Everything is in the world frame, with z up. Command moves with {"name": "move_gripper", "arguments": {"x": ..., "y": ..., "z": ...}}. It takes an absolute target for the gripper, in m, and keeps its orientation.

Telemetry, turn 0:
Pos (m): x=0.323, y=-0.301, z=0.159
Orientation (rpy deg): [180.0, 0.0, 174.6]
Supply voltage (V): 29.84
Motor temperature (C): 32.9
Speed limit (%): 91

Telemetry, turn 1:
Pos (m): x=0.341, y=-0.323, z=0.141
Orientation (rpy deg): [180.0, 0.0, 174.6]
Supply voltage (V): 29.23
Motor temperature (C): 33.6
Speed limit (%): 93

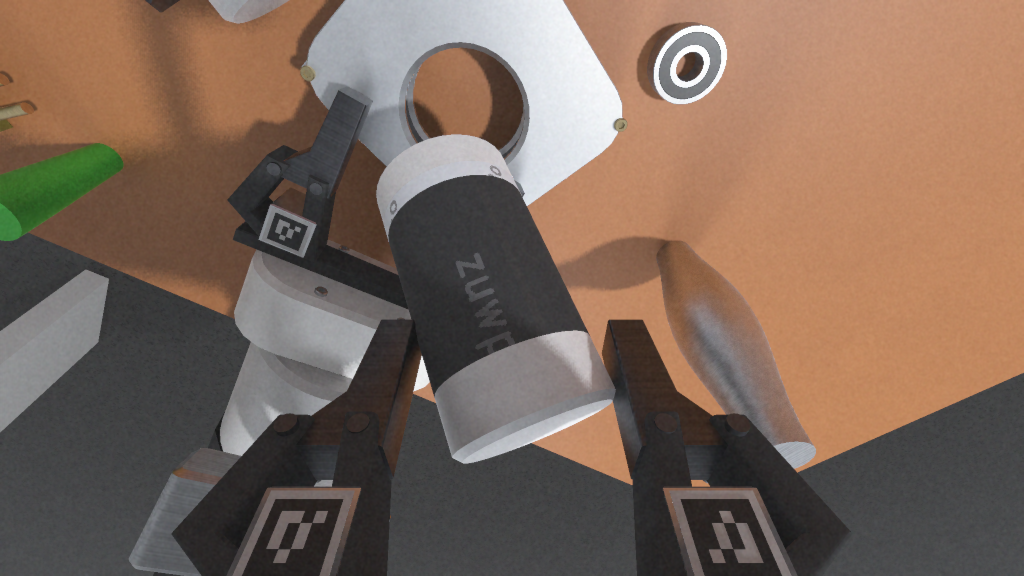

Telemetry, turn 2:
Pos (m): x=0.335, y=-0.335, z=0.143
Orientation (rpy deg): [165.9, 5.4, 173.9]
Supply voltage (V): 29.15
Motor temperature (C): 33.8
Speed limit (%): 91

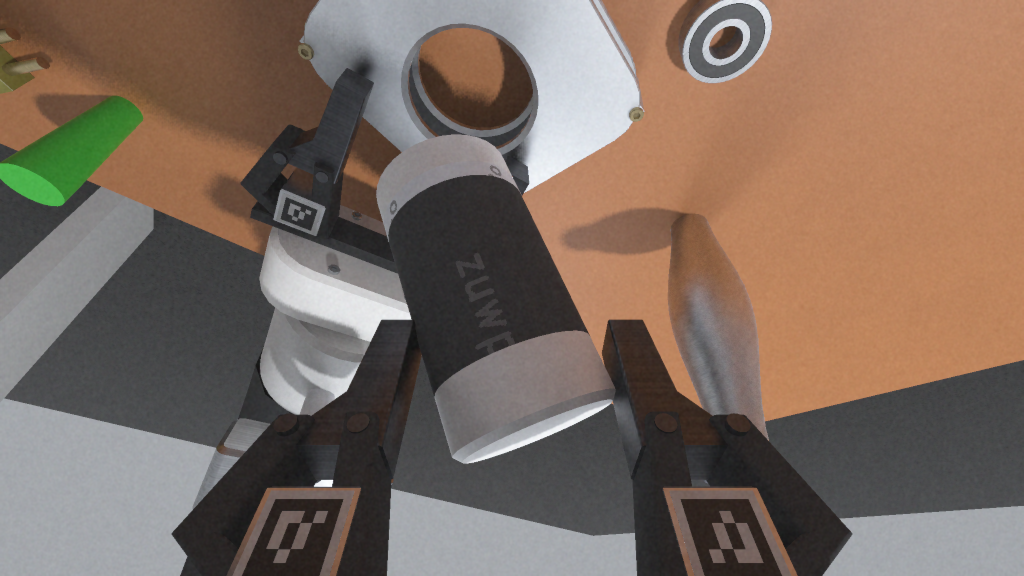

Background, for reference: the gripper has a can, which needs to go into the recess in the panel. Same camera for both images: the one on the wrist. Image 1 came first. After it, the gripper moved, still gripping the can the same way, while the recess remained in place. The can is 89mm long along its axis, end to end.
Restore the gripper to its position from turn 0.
{"name": "move_gripper", "arguments": {"x": 0.323, "y": -0.301, "z": 0.159}}
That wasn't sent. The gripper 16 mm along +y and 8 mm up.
{"name": "move_gripper", "arguments": {"x": 0.335, "y": -0.319, "z": 0.151}}
